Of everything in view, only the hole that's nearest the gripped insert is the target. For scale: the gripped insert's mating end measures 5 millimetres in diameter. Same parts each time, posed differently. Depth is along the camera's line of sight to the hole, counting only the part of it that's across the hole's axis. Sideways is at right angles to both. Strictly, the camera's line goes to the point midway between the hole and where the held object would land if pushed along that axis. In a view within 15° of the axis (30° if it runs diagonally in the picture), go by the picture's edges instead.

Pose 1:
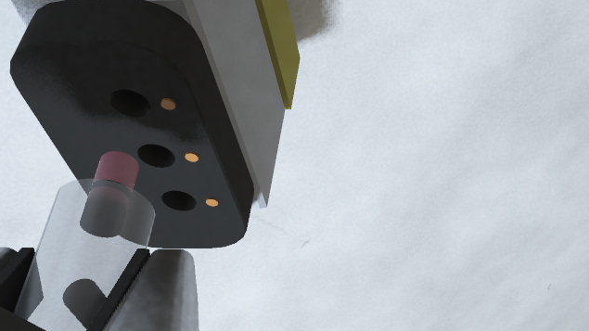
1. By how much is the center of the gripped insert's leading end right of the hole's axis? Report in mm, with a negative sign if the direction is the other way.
1
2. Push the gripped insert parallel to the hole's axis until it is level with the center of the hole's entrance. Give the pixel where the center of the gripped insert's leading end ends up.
[140, 104]

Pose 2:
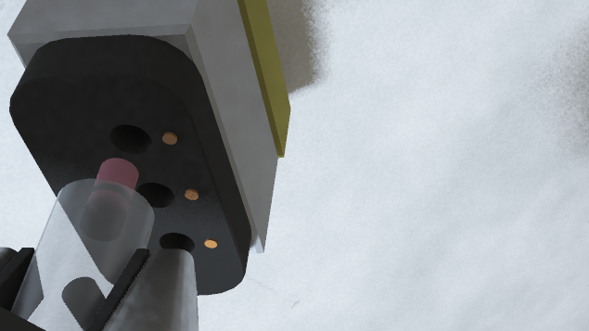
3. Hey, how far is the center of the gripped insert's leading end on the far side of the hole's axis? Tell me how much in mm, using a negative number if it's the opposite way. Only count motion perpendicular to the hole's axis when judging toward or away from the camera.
0
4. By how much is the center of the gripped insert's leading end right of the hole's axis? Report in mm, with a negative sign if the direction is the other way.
0
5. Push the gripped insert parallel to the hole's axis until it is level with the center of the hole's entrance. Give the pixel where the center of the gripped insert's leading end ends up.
[130, 139]
